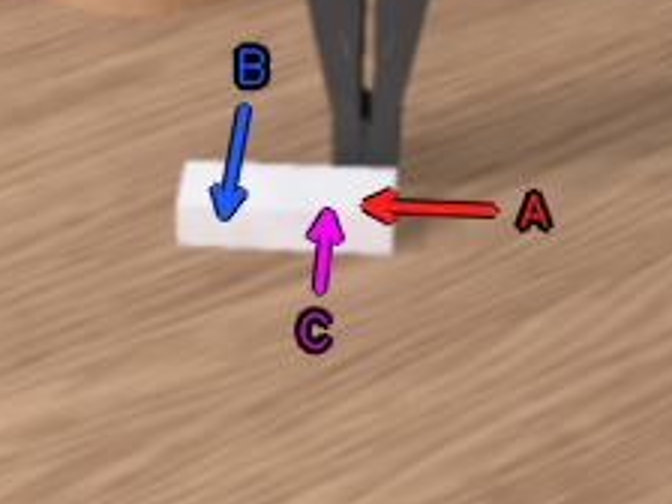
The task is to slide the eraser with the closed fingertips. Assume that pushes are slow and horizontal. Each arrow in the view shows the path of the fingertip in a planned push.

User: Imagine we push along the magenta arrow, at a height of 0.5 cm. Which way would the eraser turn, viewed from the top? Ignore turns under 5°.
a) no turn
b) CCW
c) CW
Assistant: b
